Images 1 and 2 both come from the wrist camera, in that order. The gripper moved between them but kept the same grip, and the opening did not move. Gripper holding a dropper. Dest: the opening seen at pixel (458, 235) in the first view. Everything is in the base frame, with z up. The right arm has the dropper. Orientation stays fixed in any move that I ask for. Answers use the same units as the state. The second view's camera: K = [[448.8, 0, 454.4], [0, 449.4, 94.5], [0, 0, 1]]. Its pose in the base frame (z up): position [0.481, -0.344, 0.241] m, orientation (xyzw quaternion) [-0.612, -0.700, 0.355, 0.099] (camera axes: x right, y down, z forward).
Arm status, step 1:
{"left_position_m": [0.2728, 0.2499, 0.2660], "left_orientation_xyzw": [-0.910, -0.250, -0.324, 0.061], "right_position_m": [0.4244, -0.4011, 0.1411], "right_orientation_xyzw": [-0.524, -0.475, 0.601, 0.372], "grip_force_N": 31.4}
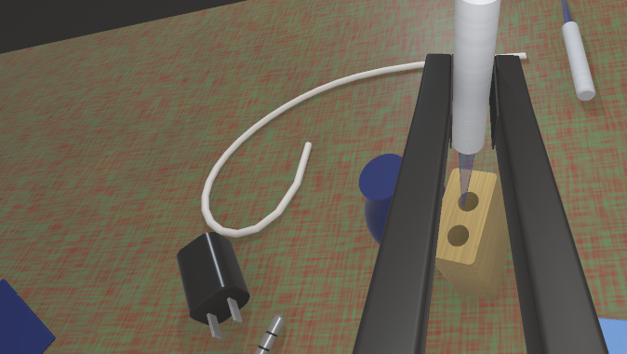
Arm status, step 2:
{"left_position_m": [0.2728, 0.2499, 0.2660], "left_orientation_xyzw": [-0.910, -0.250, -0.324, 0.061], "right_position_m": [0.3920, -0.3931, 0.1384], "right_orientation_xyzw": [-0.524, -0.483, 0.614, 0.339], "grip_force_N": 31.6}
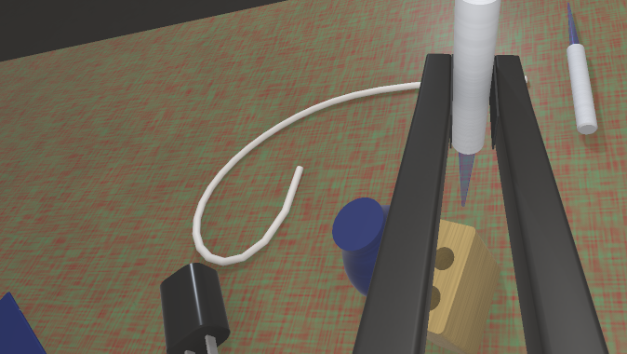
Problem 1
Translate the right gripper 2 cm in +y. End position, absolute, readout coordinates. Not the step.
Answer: [0.3920, -0.3731, 0.1384]
